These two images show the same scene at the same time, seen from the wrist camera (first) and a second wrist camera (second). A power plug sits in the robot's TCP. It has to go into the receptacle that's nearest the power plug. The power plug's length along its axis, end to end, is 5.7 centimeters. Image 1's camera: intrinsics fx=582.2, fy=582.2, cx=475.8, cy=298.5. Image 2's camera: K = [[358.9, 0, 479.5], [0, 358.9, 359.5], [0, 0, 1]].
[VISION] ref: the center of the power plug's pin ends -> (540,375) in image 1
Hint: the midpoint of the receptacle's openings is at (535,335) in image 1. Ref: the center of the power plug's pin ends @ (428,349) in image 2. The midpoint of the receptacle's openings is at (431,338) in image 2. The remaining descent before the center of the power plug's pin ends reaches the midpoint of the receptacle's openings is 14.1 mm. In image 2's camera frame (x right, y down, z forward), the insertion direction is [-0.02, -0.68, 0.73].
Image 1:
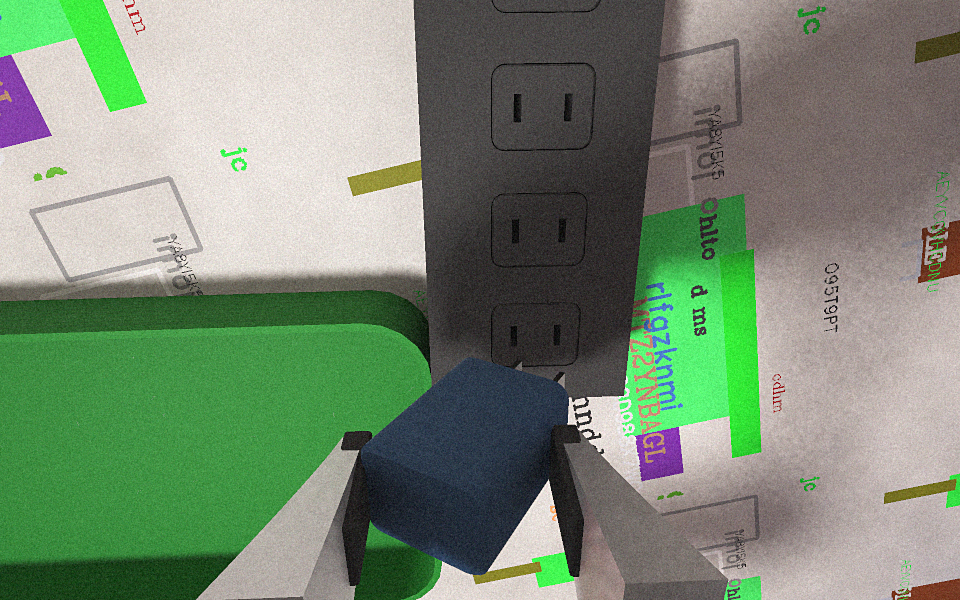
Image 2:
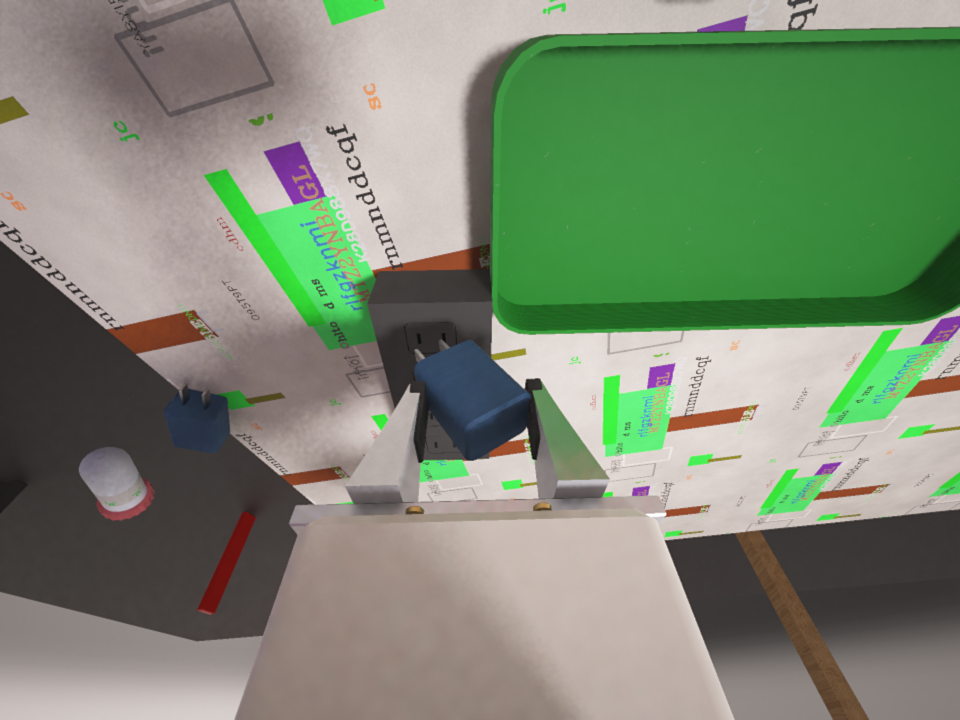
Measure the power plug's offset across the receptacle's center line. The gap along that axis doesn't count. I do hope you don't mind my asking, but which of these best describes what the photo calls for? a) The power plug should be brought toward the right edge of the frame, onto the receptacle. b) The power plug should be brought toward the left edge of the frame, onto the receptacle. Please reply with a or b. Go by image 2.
a

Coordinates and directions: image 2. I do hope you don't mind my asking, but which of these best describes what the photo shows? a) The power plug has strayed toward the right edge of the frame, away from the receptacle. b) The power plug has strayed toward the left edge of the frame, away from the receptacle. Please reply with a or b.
b

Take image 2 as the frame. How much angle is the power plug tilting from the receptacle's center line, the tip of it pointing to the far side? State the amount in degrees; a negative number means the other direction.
9

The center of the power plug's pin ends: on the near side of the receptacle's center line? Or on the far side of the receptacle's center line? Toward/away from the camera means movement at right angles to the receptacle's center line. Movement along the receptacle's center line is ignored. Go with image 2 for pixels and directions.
Near side

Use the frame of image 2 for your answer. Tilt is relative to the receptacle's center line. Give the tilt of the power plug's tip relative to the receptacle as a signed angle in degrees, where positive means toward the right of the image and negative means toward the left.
-32°

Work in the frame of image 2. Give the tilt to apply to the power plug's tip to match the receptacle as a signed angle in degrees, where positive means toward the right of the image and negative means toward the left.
+32°
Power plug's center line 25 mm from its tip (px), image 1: (497,424)
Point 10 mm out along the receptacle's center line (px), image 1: (540,352)
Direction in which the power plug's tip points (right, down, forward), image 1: [0.50, -0.37, 0.78]
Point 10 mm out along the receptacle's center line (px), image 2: (429,351)
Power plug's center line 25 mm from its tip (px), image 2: (455,379)
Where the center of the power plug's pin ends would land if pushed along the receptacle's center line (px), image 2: (430,330)
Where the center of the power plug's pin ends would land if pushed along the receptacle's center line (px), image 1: (534,350)
